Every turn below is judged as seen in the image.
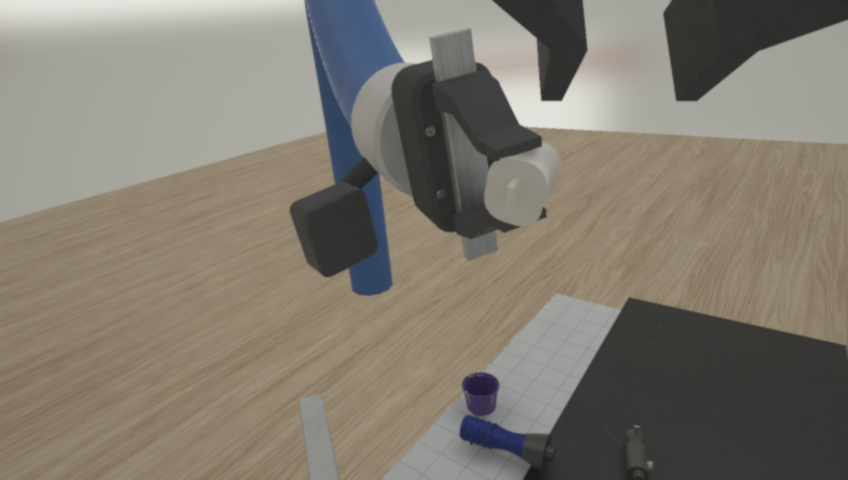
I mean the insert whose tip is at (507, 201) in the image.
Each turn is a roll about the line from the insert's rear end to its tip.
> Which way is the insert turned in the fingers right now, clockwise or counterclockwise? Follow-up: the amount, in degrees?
16° clockwise

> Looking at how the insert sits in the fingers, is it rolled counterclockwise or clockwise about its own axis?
Clockwise
